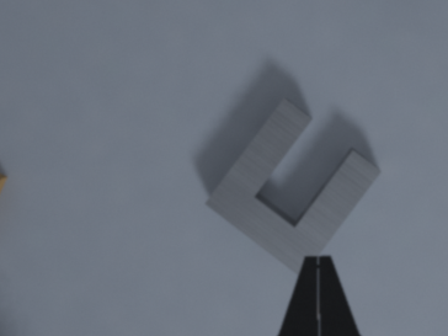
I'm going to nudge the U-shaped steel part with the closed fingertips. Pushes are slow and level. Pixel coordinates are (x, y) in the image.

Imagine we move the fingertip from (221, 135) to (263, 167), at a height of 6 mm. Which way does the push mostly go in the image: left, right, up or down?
right

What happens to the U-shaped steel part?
It slides along with almost no turn.
